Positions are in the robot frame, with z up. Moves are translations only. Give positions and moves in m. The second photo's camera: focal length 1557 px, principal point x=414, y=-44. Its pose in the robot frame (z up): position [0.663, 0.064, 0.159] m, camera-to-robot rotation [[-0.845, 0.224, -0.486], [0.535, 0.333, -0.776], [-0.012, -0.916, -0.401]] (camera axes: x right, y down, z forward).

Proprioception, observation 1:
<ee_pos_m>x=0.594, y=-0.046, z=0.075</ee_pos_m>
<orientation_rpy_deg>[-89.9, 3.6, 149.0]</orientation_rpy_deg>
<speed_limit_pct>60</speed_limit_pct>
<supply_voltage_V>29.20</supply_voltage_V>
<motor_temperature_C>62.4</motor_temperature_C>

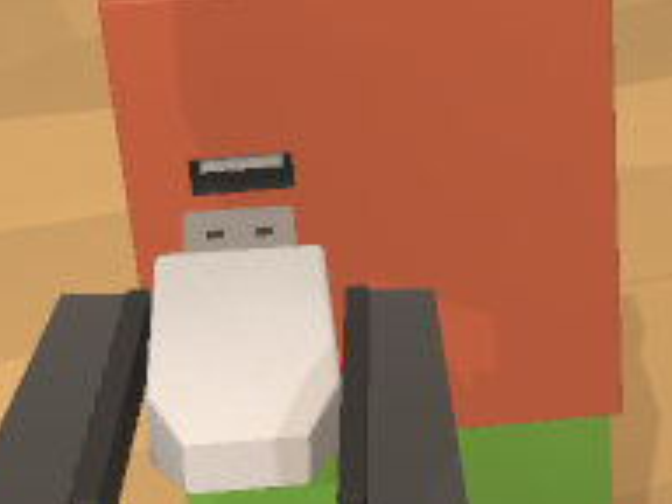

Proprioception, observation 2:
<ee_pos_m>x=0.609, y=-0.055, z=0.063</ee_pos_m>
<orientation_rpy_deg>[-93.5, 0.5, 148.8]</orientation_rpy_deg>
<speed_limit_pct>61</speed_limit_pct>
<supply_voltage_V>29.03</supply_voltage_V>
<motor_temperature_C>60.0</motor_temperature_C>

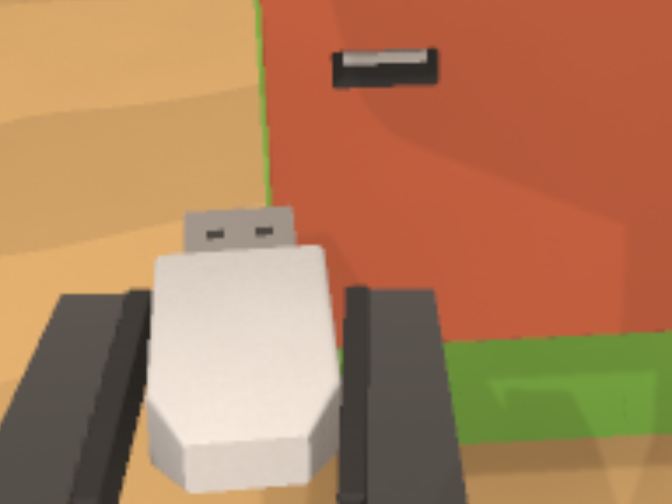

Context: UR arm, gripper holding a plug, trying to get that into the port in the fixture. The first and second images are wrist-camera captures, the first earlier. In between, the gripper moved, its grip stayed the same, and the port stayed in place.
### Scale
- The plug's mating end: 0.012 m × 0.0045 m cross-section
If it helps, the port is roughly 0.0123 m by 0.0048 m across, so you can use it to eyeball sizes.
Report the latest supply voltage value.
29.03 V
